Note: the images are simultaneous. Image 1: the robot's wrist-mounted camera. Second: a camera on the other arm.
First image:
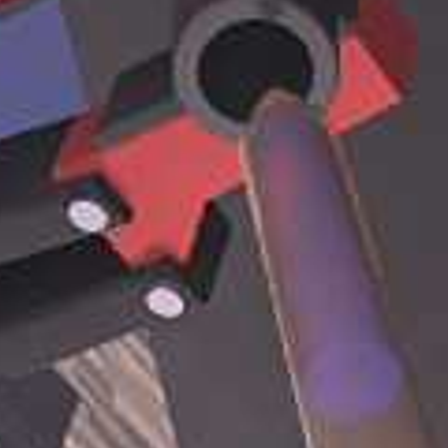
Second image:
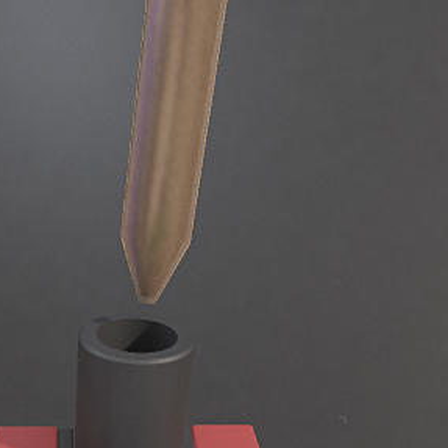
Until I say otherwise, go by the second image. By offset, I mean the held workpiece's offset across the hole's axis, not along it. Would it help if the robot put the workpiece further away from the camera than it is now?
No
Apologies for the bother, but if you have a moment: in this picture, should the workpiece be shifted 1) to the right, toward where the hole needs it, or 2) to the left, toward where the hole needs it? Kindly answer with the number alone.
2
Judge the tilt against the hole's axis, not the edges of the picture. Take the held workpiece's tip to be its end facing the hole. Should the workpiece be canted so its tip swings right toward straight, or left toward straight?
Right
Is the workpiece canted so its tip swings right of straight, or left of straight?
Left
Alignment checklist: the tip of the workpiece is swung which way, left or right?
left
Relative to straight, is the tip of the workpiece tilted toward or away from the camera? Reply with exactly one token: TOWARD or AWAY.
TOWARD
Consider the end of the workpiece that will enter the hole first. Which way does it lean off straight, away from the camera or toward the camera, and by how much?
Toward the camera, 7°
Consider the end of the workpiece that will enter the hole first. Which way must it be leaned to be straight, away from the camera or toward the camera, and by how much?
Away from the camera, 7°
